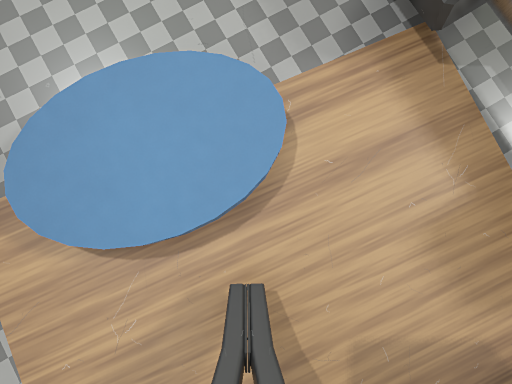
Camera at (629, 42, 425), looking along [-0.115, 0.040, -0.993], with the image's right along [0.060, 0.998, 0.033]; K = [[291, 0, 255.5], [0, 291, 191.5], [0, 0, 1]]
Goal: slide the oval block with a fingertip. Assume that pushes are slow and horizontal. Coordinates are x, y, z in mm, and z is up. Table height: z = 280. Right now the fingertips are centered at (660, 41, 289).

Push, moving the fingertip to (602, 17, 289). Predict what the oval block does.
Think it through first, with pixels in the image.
The push goes from (247, 294) to (189, 171).
In the image, it goes mostly up.
The center of mass is at (154, 150).
The push's line passes right of the center of mass.
Pushing up, right of the center of mass, turns it counterclockwise.
Answer: It slides, and turns counterclockwise by about 10° (seen from above).
